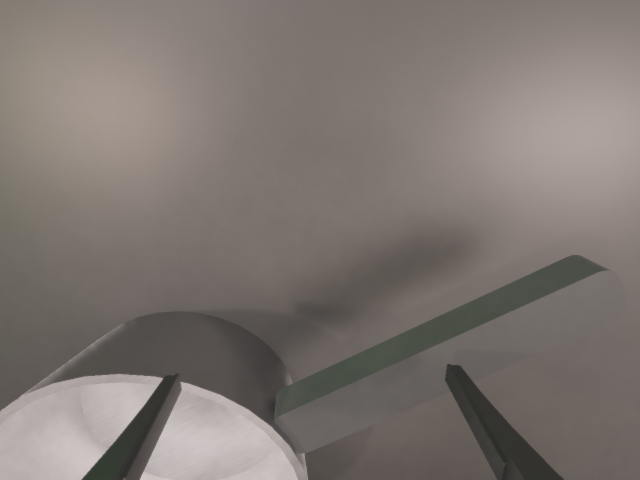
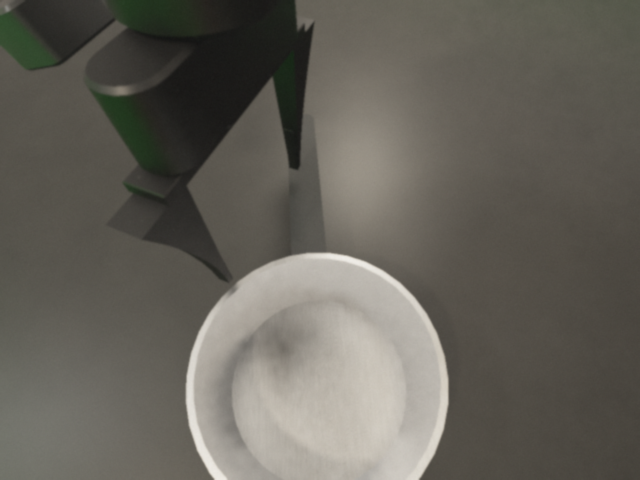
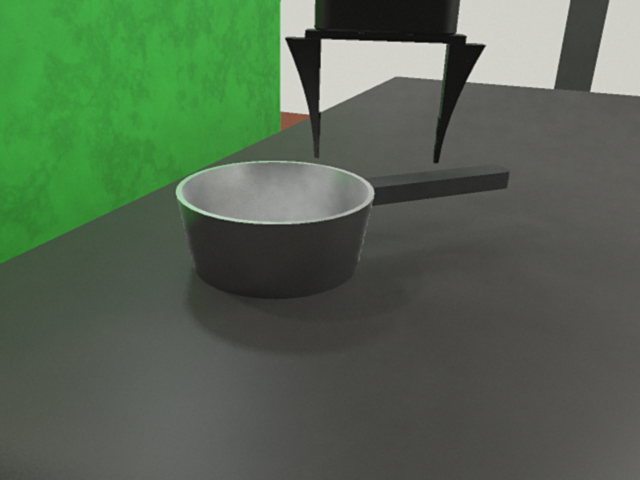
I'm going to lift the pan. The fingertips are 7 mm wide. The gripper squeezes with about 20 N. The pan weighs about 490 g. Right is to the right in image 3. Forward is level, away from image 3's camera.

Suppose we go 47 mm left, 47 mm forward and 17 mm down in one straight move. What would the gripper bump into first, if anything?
Nothing
